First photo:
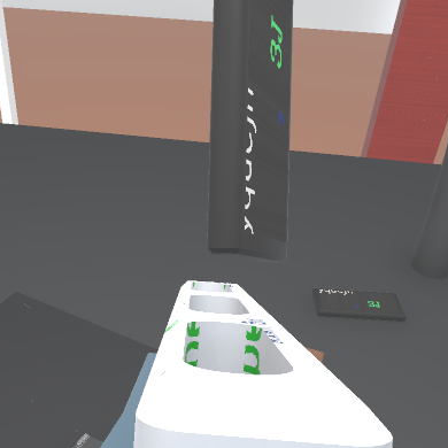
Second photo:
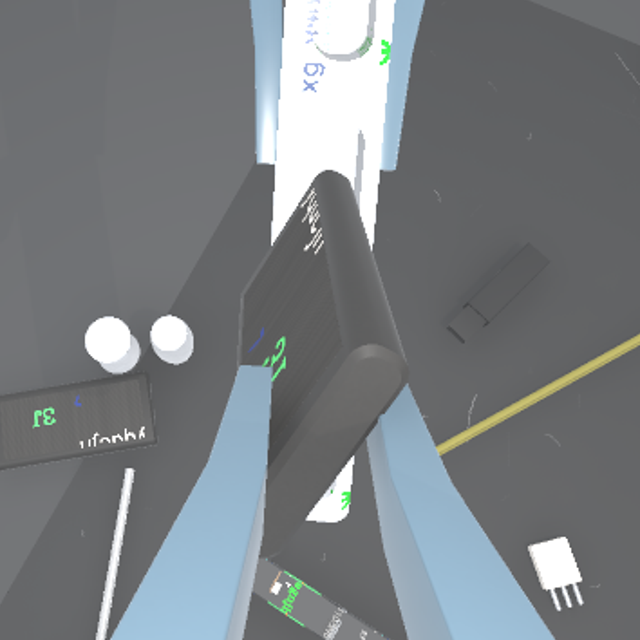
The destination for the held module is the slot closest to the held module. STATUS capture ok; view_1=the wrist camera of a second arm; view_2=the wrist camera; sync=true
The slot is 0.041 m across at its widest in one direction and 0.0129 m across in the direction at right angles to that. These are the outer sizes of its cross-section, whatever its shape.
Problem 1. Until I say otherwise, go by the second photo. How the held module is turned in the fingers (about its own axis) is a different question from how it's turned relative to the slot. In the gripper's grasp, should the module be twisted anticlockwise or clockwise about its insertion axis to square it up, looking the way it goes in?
Anticlockwise
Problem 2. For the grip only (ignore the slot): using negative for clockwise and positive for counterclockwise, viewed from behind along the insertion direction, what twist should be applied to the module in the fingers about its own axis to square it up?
28°
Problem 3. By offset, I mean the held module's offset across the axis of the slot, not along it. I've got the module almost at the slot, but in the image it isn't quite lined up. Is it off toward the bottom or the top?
bottom
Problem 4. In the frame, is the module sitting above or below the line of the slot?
Below
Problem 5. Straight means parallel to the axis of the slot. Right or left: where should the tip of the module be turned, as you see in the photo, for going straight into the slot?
right
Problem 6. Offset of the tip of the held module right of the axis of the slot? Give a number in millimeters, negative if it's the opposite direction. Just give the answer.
-7.7
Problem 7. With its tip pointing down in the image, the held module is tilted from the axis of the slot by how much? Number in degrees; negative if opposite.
-5
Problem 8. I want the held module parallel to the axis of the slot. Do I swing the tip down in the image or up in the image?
down
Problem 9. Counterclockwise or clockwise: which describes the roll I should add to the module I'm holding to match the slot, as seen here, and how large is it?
Counterclockwise, 27°.
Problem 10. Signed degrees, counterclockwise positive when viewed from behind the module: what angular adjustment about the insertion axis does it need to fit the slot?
+27
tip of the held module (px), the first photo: (250, 258)
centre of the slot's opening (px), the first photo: (216, 303)
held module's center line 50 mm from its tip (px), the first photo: (255, 55)
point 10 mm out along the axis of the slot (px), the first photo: (219, 261)
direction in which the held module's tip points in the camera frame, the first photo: [-0.03, 1.00, -0.02]
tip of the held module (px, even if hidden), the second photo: (294, 242)
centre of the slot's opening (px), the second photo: (330, 209)
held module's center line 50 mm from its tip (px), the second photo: (304, 353)
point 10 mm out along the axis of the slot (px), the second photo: (332, 221)
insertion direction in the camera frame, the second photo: [0.12, -0.26, 0.96]
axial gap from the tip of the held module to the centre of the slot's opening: 11.1 mm
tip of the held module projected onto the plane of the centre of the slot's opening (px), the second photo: (294, 229)
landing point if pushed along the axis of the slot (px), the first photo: (246, 303)
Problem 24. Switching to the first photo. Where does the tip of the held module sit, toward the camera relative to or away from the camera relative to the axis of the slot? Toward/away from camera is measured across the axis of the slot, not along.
away
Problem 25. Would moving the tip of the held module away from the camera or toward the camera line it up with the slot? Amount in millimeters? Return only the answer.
toward, 5.5 mm
